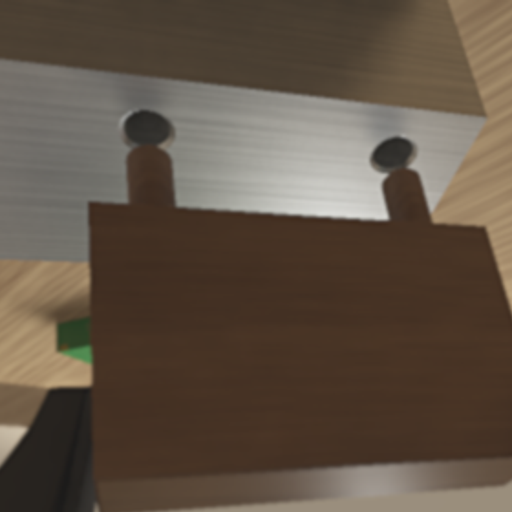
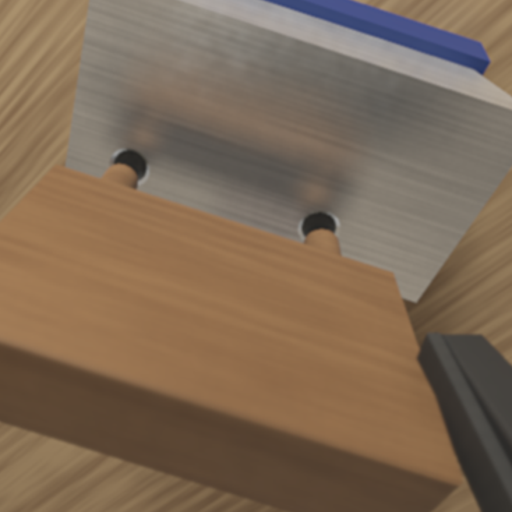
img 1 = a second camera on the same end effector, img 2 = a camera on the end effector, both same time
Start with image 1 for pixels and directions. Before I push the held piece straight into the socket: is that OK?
Yes. It's lined up and straight, so push it straight in.
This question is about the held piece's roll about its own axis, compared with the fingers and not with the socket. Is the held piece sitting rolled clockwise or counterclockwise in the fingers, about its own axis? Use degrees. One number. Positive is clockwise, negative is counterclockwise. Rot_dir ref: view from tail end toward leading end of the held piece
15
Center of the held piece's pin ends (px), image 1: (282, 170)
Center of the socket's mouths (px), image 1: (277, 144)
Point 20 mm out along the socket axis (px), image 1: (293, 236)
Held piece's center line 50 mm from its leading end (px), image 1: (327, 440)
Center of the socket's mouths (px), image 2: (224, 198)
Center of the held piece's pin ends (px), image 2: (221, 211)
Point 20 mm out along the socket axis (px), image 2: (214, 246)
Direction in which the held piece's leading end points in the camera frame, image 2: [0.15, -0.53, 0.83]
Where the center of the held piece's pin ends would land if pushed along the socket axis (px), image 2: (224, 198)
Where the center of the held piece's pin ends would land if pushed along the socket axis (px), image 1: (277, 144)
